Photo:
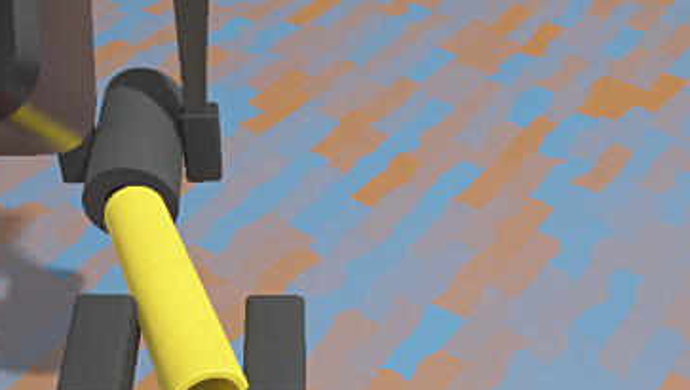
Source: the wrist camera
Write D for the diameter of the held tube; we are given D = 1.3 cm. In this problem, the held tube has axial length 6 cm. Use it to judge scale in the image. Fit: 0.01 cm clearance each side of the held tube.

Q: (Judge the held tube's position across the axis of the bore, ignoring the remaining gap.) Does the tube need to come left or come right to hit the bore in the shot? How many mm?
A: Left, 1.2 mm
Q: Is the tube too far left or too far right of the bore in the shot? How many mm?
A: Right, 1.2 mm
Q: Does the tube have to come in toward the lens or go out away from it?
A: out
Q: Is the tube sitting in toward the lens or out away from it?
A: in
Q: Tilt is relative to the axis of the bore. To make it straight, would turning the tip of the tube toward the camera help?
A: Yes
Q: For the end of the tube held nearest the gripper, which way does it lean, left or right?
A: right
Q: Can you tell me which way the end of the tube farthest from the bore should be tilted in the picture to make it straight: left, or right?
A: Left
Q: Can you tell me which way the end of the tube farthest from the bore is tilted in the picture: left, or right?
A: Right
